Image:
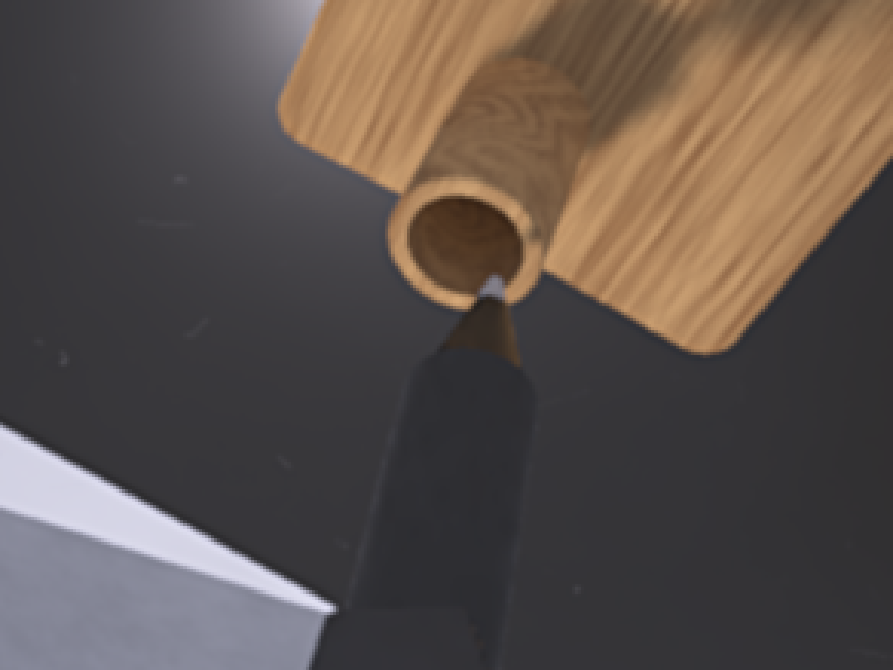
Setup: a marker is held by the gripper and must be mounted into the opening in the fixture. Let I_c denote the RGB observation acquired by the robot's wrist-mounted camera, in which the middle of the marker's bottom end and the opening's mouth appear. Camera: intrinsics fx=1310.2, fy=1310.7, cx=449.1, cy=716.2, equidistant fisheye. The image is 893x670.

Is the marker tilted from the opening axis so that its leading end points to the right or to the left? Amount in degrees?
left, 5°
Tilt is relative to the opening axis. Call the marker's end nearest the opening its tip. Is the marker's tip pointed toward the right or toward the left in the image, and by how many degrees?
Toward the left, 5°
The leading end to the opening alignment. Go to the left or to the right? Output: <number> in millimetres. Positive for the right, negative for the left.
-6
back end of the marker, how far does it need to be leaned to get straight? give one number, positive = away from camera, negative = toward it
+2°
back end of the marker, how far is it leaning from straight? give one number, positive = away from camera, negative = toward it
-2°
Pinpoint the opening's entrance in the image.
(465, 246)
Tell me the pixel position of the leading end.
(495, 281)
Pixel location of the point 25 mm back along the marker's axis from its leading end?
(472, 390)
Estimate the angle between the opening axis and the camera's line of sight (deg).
35°
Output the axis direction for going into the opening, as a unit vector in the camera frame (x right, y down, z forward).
[0.24, -0.78, 0.58]
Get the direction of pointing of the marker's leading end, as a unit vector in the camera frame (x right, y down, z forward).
[0.14, -0.79, 0.60]
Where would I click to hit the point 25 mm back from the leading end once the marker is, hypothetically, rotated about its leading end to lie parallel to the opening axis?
(453, 389)
